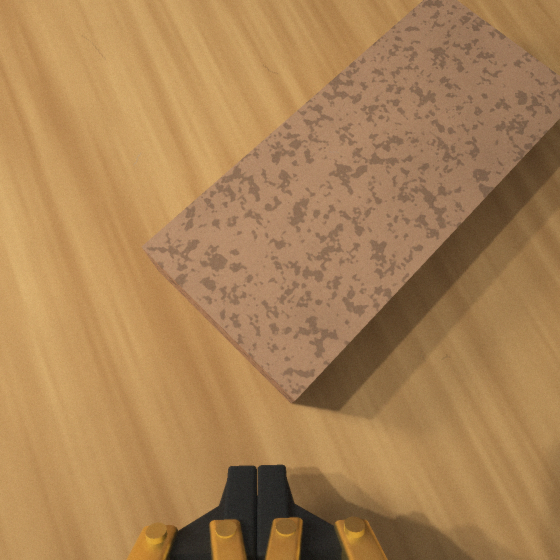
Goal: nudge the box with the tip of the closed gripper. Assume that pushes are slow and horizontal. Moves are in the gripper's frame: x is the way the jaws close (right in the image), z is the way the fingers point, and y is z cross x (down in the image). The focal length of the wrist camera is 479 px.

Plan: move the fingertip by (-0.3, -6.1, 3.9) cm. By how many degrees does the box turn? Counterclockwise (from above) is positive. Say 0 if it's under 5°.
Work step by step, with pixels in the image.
The push goes from (257, 484) to (246, 235).
In the image, it goes mostly up.
The center of mass is at (368, 182).
The push's line passes left of the center of mass.
Pushing up, left of the center of mass, turns it clockwise.
Answer: -17

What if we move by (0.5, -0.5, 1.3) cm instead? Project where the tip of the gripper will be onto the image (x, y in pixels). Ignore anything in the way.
(273, 438)
